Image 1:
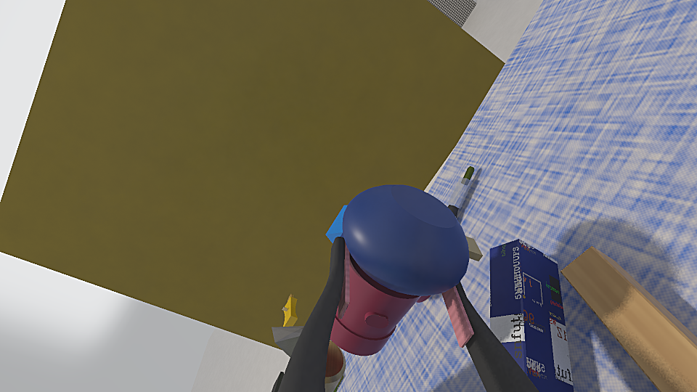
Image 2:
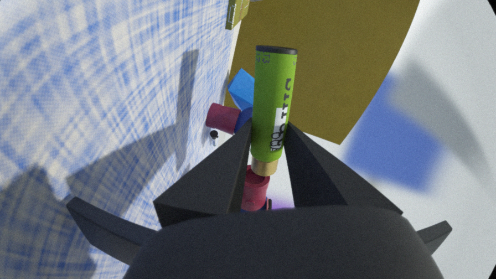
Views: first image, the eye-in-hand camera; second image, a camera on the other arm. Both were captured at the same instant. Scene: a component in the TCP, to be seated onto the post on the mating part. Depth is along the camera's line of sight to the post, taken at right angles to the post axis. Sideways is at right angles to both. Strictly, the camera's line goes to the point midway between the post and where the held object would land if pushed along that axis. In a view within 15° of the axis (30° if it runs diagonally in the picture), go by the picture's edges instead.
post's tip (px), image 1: (323, 356)
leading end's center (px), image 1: (353, 322)
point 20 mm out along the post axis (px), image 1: (337, 328)
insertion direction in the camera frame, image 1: [-0.34, 0.83, 0.45]
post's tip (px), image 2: (263, 168)
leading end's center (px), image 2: (253, 175)
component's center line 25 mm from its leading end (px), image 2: (251, 191)
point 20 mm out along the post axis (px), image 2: (261, 183)
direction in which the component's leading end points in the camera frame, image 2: [0.07, -0.83, -0.55]
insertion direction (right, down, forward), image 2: [0.03, -0.83, -0.55]
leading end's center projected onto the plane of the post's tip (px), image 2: (254, 162)
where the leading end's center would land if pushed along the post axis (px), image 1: (341, 346)

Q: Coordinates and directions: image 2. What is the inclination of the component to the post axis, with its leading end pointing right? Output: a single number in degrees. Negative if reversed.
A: 2

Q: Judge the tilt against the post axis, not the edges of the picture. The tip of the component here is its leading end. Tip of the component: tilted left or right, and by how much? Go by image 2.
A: Right by 2°

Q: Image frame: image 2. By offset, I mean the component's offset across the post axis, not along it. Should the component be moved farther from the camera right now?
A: No

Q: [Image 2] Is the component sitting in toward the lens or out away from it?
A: out

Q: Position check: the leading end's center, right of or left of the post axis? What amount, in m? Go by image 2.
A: left, 0.0089 m
